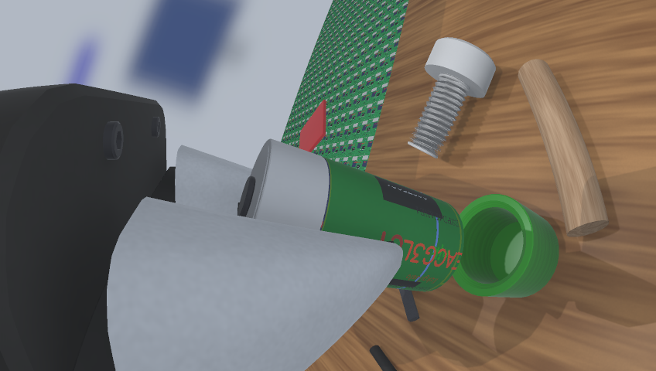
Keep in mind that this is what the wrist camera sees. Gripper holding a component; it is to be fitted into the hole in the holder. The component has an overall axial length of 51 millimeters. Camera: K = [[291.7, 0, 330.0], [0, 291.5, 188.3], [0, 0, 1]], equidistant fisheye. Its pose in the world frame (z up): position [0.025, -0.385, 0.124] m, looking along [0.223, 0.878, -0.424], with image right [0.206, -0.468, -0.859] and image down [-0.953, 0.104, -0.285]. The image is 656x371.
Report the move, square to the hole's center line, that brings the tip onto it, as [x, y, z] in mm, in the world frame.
[5.5, 0.7, 0.0]
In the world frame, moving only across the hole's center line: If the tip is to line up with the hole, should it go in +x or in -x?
+x
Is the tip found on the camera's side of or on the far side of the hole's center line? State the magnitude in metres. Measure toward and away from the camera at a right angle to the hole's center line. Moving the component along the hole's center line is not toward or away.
camera's side, 0.0017 m
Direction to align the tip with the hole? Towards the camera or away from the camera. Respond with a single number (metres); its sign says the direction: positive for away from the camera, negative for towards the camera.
+0.0017
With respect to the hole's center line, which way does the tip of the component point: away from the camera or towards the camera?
towards
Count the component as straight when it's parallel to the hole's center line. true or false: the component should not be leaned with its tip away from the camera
false
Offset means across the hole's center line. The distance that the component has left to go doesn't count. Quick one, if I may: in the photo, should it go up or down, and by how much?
Up, 5.3 mm
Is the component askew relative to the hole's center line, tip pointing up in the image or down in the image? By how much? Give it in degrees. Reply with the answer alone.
up, 1°
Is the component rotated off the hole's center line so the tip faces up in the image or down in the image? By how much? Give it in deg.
up, 1°
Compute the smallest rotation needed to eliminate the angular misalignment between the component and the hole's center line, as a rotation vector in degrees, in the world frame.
[3, 0, 0]
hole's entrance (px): [486, 244]
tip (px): [429, 245]
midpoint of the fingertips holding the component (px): [358, 226]
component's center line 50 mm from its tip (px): [249, 198]
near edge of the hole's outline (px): [519, 252]
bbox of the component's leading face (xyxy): [399, 200, 465, 291]
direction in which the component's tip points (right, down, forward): [0.88, 0.28, 0.37]
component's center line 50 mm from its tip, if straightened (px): [251, 196]
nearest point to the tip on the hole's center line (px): [430, 226]
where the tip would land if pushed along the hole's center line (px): [485, 259]
